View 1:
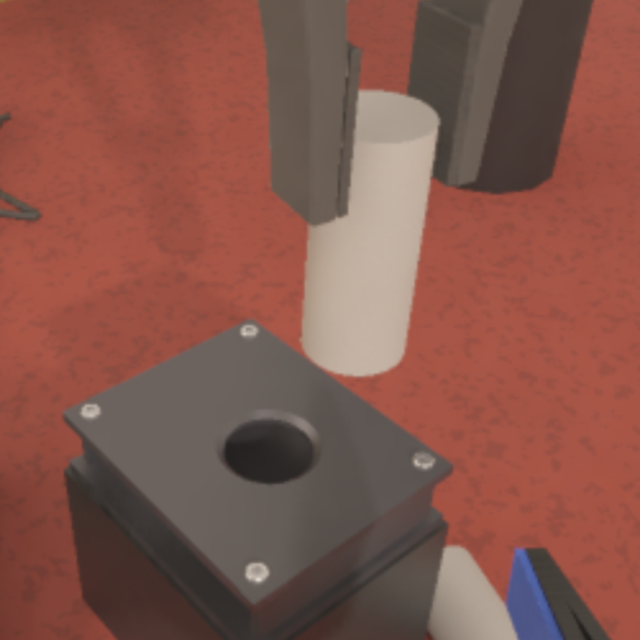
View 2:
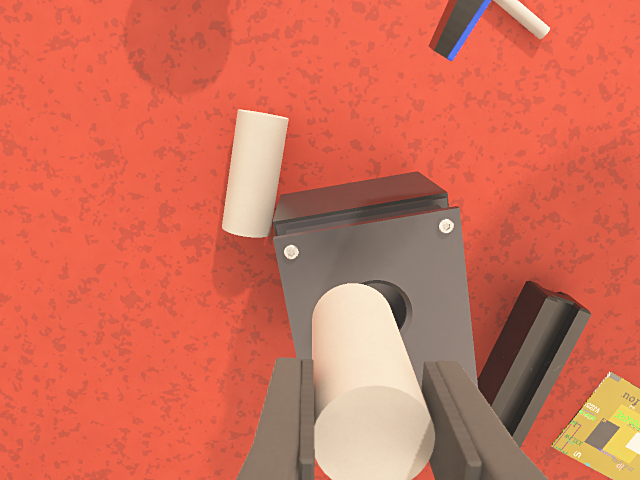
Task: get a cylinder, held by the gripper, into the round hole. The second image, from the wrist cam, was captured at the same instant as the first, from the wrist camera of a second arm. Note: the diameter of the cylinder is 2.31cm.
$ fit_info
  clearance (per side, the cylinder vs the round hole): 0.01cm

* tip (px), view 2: [352, 321]
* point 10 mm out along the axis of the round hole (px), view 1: [269, 416]
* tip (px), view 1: [352, 342]
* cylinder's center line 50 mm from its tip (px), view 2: [370, 425]
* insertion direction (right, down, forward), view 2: [-0.02, -0.26, 0.96]
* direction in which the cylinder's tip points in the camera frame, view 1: [-0.01, 0.79, 0.61]
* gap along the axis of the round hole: 39.2 mm
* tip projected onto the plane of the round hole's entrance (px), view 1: [340, 465]
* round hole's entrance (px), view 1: [268, 445]
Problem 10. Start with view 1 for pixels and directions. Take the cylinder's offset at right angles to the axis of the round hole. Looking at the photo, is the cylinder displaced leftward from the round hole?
No
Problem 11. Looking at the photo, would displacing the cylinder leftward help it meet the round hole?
Yes
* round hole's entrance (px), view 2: [375, 315]
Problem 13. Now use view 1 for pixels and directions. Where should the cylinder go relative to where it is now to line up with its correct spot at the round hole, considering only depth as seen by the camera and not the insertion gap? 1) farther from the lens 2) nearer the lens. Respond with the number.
1
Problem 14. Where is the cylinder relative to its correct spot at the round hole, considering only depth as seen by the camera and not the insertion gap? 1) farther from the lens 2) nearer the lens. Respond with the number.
2
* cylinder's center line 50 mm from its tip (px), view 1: [374, 138]
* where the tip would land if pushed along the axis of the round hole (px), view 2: [343, 276]
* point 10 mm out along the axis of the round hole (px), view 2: [379, 326]
